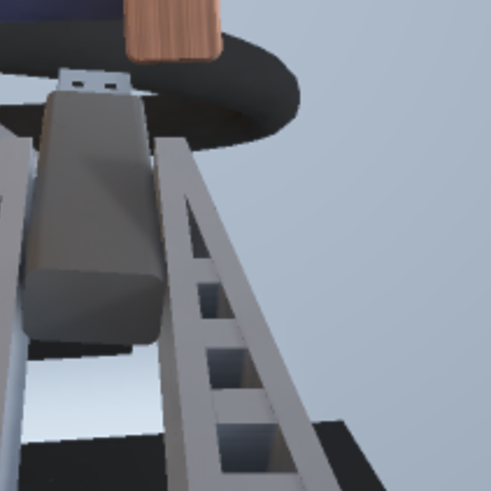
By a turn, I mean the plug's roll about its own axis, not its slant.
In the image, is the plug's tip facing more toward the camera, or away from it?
away
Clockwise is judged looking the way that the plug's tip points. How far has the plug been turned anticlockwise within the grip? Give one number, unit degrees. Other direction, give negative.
-4
